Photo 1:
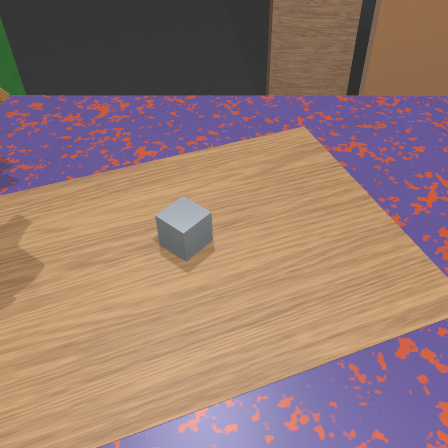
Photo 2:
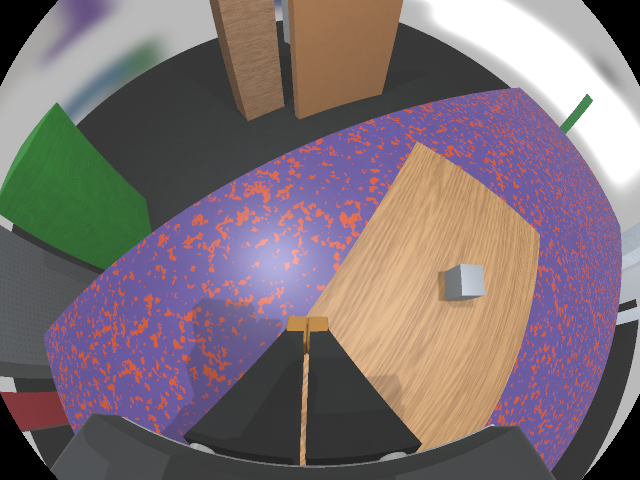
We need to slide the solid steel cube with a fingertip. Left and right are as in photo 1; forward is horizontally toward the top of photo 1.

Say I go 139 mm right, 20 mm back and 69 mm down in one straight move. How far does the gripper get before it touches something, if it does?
All the way
